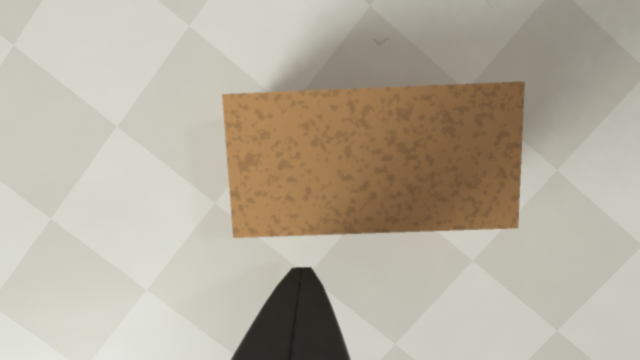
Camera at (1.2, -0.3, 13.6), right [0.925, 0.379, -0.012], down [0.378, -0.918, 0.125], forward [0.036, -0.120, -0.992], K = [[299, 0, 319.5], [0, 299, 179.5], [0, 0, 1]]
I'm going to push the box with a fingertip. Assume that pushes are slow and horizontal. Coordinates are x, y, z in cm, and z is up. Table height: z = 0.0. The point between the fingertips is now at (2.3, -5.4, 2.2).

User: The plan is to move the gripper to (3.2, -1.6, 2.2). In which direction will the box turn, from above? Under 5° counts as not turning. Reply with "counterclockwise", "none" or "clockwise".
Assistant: none

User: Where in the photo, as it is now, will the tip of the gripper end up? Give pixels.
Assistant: (359, 192)
